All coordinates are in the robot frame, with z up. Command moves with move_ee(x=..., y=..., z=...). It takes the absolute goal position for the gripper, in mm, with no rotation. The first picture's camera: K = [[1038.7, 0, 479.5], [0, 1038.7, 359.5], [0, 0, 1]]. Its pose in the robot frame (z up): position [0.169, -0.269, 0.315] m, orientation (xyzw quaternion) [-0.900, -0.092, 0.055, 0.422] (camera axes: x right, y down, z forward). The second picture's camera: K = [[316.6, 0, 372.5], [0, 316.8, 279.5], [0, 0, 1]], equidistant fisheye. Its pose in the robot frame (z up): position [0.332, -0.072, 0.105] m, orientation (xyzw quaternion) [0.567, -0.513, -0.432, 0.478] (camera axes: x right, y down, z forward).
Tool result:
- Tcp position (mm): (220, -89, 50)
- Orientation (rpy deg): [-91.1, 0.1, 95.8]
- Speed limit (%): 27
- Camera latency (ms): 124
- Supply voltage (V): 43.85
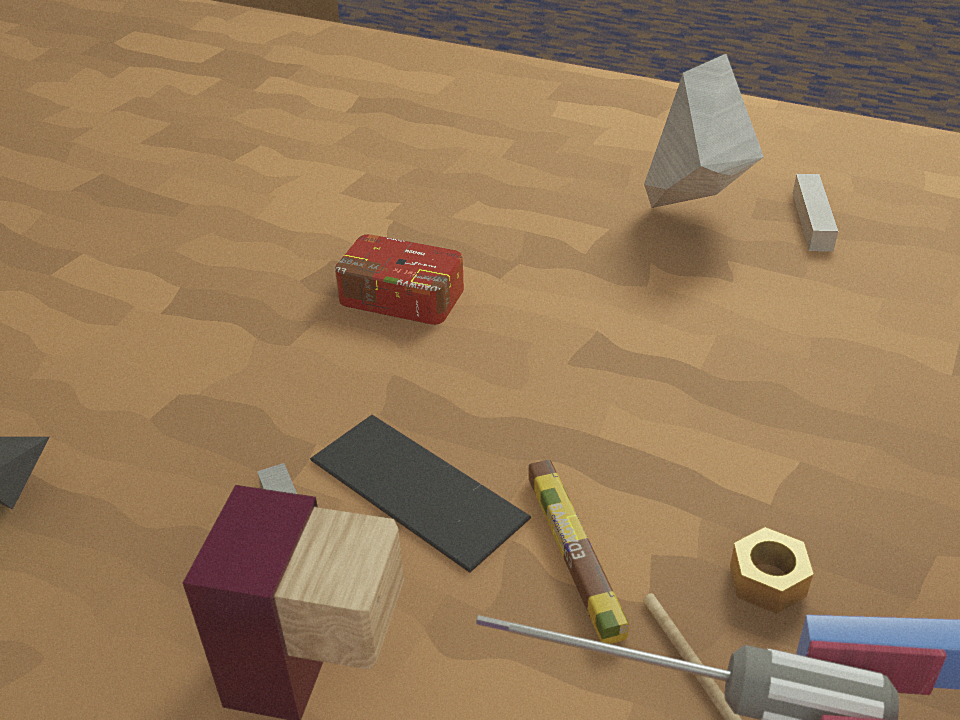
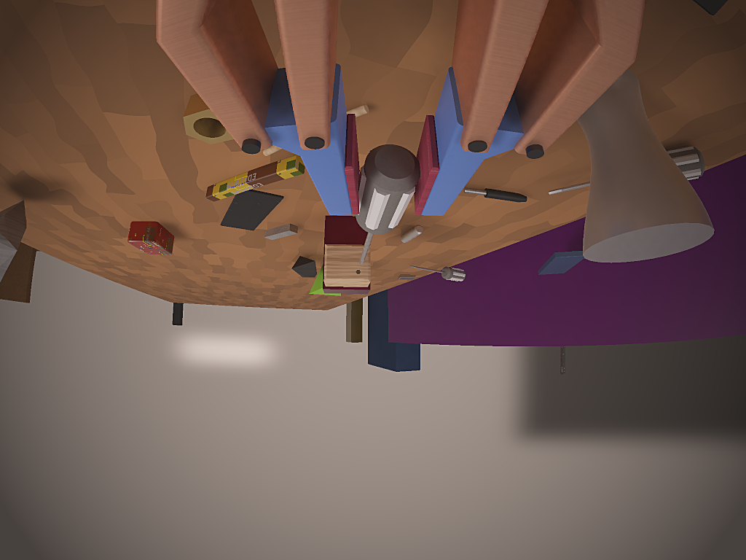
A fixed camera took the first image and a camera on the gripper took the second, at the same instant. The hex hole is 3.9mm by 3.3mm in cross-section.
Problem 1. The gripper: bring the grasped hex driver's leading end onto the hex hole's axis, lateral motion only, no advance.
move_ee(x=220, y=-89, z=50)
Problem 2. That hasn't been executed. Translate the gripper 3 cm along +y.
move_ee(x=220, y=-59, z=50)
